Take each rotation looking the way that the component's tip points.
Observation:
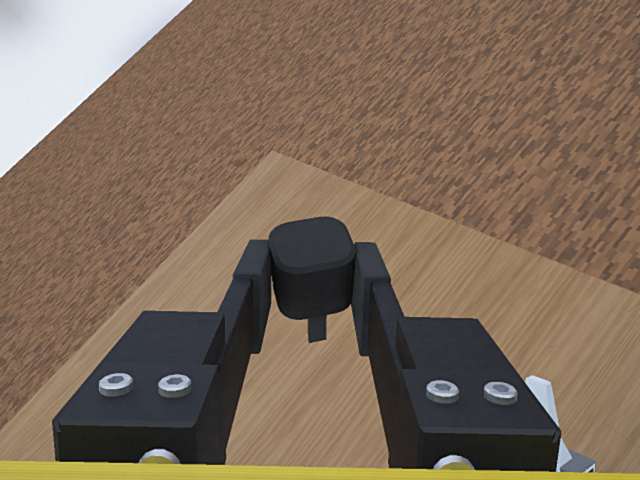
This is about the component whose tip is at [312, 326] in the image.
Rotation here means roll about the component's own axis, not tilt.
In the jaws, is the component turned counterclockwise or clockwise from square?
counterclockwise

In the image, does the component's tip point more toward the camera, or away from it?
away
